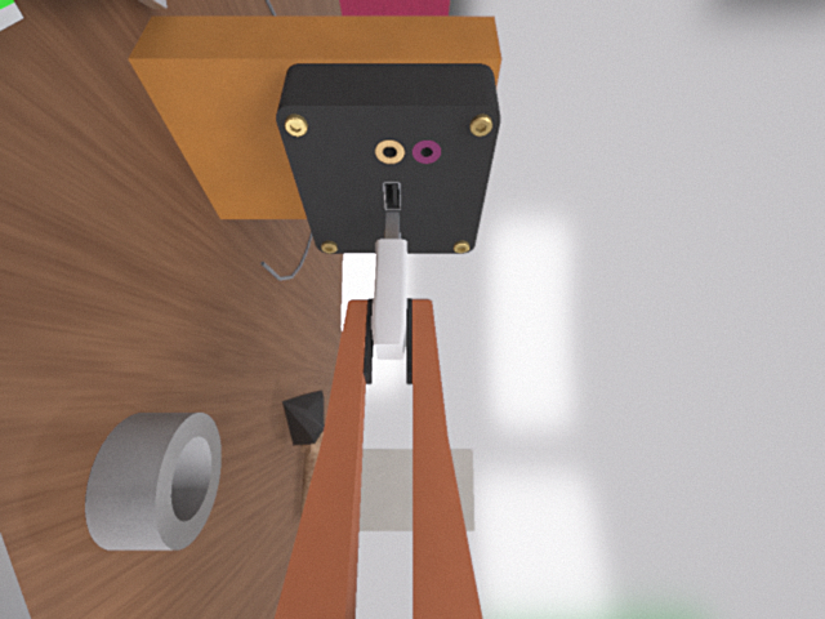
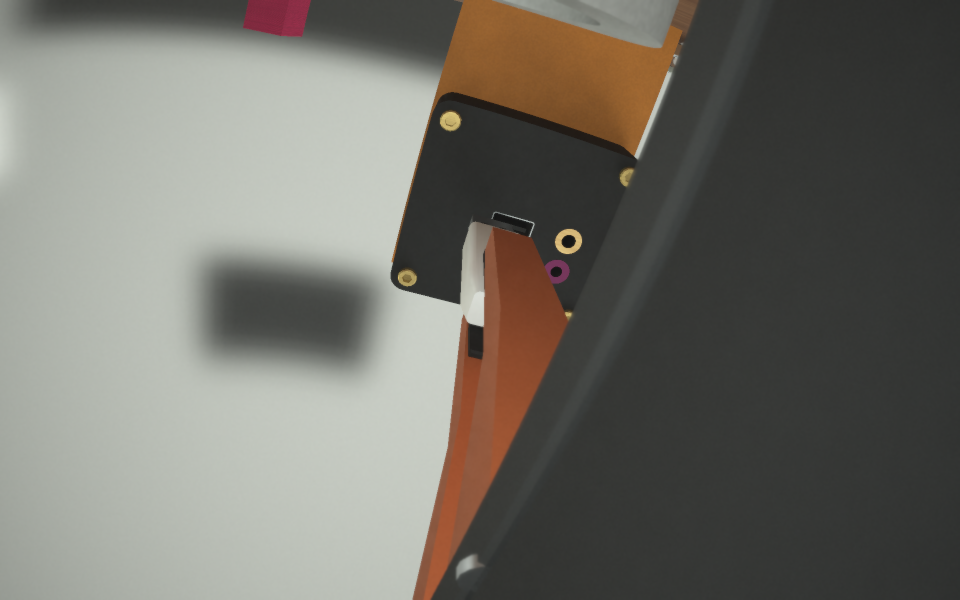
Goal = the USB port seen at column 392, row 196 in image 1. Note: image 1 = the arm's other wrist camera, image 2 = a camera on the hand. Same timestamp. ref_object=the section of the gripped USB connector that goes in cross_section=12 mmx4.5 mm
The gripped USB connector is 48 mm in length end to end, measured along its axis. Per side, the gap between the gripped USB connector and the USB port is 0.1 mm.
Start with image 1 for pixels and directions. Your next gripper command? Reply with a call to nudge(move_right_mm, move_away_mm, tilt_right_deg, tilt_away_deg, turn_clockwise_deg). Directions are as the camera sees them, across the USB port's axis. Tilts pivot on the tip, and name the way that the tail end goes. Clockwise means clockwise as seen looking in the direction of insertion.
nudge(-0.5, -6.9, 0, 0, 0)

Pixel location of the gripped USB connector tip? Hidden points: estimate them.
x=393, y=223

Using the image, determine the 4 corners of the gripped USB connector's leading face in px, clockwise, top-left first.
x=385, y=211, x=399, y=211, x=400, y=234, x=387, y=234

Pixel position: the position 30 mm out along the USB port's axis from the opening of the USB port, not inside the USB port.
x=390, y=271

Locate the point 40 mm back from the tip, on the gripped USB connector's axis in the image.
x=390, y=327

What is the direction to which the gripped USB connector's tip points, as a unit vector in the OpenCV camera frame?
[0.00, -0.87, 0.49]

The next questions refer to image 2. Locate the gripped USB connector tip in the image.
x=490, y=226

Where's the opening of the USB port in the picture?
x=511, y=225

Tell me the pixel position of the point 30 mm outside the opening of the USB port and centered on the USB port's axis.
x=519, y=269

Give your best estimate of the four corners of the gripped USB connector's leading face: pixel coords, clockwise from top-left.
x=472, y=213, x=512, y=224, x=507, y=238, x=468, y=227

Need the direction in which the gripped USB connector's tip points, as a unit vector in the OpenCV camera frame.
[-0.01, -0.50, 0.86]

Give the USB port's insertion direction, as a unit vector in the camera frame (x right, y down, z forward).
[-0.01, -0.50, 0.86]

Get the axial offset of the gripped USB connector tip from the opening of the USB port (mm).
6 mm

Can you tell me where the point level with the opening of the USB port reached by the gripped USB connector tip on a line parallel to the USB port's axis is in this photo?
x=490, y=219

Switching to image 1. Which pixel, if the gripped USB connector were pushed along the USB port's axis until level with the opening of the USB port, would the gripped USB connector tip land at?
x=393, y=211
